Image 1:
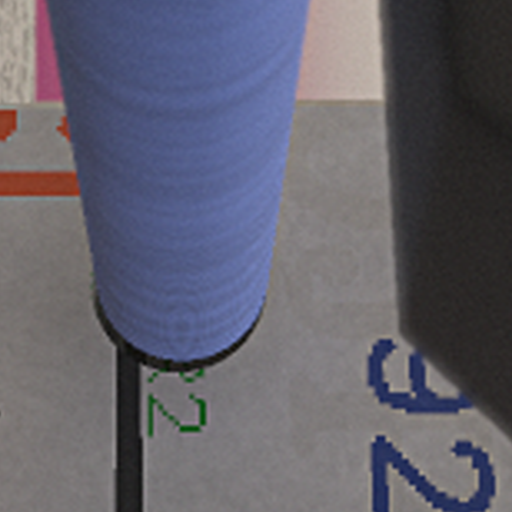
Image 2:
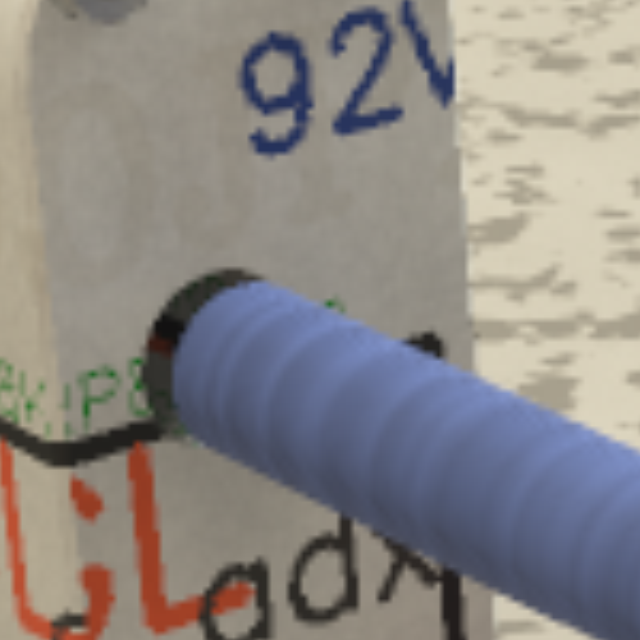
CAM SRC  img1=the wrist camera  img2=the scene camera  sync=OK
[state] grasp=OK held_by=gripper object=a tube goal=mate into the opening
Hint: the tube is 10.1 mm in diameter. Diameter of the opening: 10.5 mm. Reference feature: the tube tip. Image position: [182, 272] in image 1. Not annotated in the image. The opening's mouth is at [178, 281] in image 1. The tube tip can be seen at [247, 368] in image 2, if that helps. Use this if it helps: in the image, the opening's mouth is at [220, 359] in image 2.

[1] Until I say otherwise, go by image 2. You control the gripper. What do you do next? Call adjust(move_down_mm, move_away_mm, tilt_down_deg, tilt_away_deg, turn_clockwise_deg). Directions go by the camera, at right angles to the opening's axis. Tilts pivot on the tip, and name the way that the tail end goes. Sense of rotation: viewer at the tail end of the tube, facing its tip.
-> adjust(0.2, 0.1, 0, 0, 0)
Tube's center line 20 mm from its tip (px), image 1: [180, 192]
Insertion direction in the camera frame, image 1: [0.01, 0.43, 0.90]
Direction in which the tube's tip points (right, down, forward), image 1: [0.01, 0.42, 0.91]
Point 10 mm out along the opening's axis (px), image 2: [320, 407]
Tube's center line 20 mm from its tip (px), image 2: [455, 468]
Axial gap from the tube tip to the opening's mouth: 2.8 mm
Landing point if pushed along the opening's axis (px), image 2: [219, 355]
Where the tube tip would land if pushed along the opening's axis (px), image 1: [181, 281]
